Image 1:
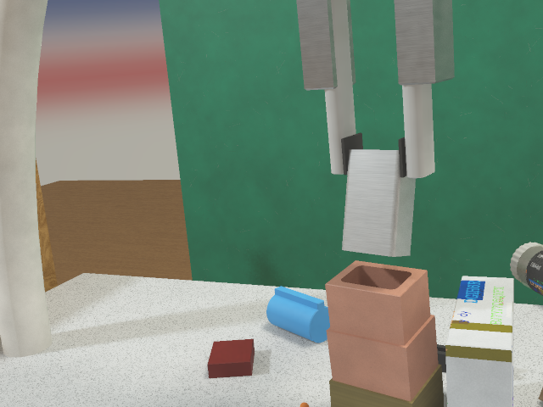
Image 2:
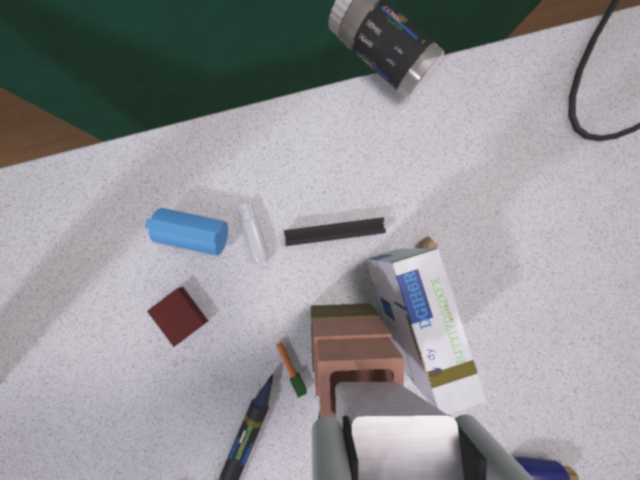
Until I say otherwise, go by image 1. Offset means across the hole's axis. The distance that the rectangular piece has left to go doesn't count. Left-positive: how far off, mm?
-1.2 mm
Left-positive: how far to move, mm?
1.2 mm
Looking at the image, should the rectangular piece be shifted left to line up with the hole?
Yes
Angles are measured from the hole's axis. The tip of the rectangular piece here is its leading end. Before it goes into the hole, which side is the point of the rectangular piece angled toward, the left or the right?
It's angled toward the left.
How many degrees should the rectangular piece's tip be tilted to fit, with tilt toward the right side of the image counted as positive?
10°
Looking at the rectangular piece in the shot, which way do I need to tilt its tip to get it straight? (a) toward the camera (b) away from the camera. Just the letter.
b
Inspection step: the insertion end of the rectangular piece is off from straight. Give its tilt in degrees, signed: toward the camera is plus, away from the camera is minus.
17°
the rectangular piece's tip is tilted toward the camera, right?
yes
